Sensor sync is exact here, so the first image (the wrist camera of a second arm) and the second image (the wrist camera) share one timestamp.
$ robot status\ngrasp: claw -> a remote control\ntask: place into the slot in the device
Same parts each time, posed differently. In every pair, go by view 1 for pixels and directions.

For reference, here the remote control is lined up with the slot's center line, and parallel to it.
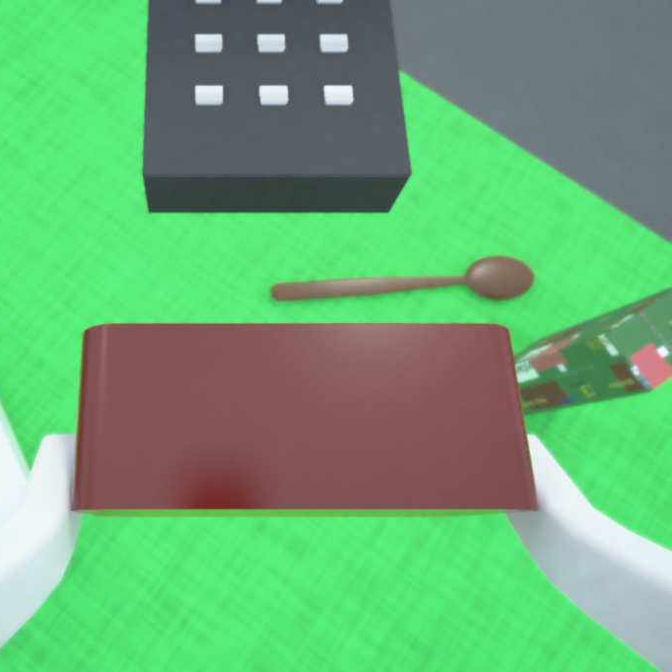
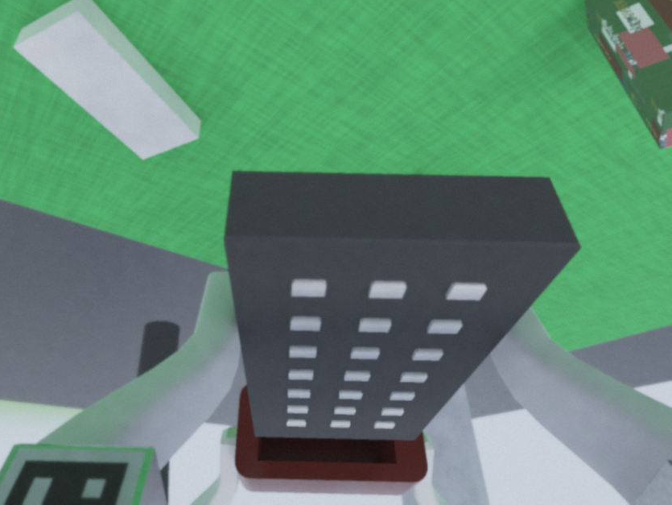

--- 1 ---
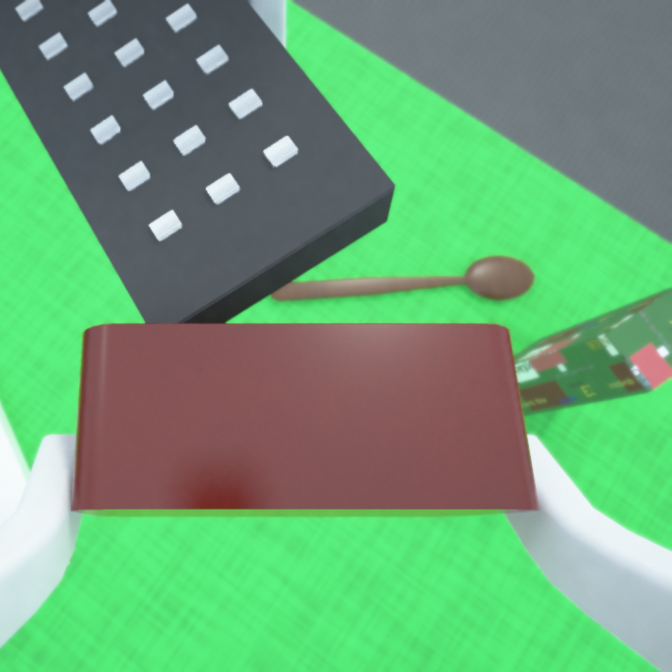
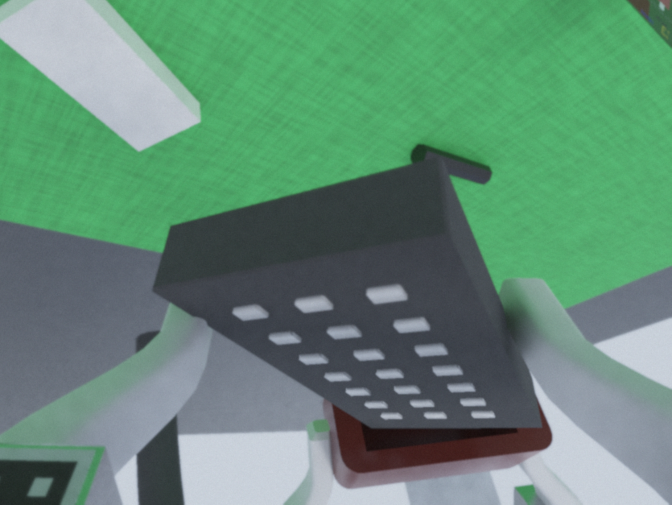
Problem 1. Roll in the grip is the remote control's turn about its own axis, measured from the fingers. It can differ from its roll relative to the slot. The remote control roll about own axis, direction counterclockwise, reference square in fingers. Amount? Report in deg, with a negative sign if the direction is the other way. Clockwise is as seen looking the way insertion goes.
-5
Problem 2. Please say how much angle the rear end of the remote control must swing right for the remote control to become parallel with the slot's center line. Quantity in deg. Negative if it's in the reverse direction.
+29

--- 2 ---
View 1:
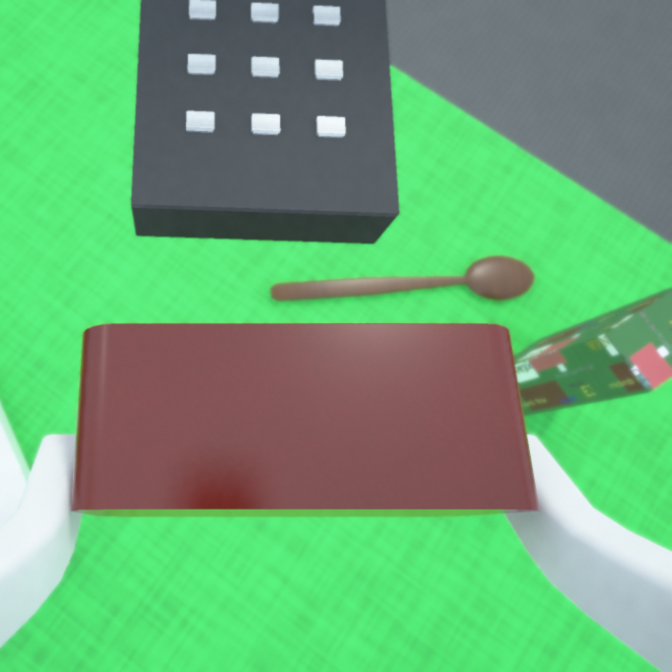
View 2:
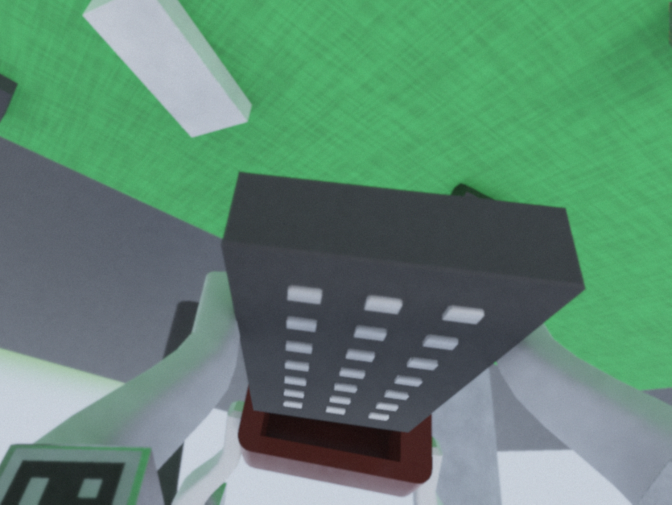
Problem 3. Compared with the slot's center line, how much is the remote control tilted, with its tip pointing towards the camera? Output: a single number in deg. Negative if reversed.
-4
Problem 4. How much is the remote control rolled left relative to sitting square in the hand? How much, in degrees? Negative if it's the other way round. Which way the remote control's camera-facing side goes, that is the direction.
+6
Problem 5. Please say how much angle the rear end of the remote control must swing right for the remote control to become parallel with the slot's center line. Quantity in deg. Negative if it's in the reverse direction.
-2

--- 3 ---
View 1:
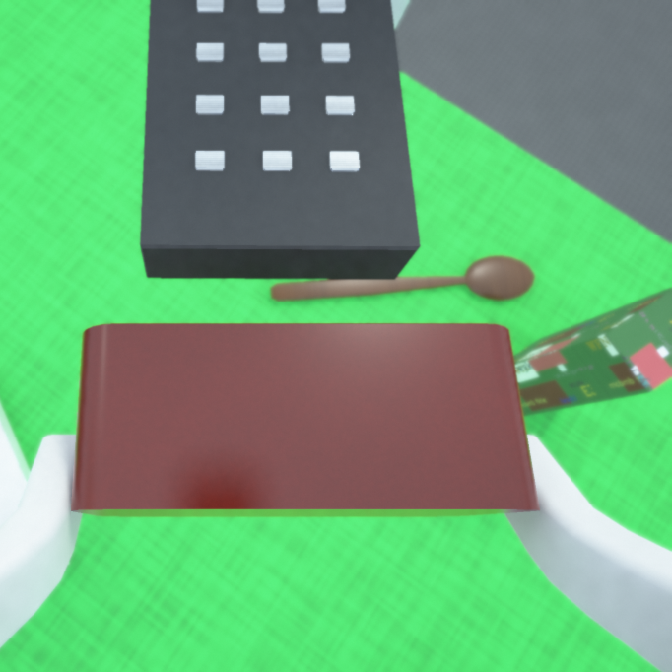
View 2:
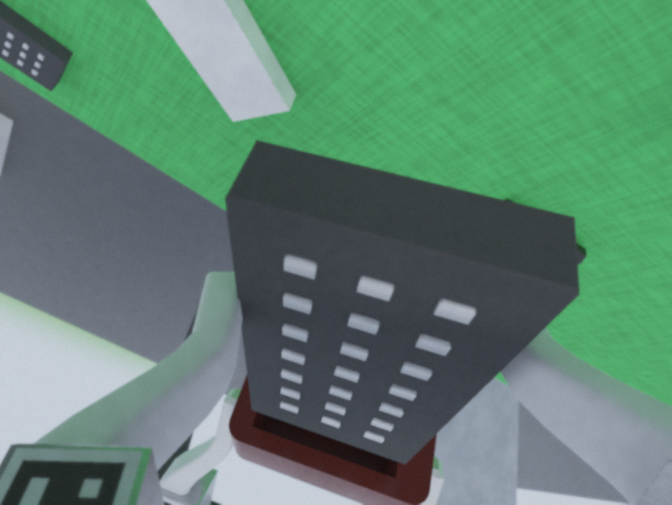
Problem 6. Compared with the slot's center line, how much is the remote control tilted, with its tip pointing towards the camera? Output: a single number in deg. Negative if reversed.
0
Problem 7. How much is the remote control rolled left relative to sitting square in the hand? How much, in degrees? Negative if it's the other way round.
+17
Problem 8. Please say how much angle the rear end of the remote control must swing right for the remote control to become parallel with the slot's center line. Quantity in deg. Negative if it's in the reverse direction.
0
